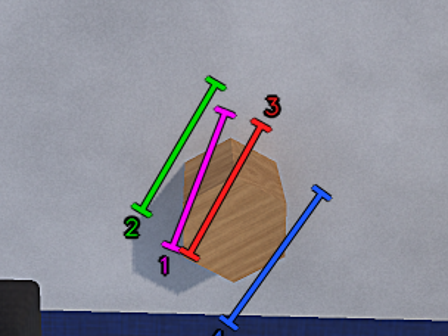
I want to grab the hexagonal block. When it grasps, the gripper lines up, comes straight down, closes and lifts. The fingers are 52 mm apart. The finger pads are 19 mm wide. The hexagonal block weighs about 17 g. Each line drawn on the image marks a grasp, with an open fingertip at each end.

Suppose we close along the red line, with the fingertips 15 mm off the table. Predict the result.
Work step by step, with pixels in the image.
Open fingertips: (189, 254) and (261, 125)
Way in: clear.
The fingers overlap it by 17 mm from their tips.
Width at the pads: 31 mm
Once gripped, the pads press on it head-on.
Weight: about 17 g
Center of mass: (232, 207), 5 mm horizontally from the middle of where it's gripped
The pads can hold that.
Answer: It's held firmly, and lifts cleanly.
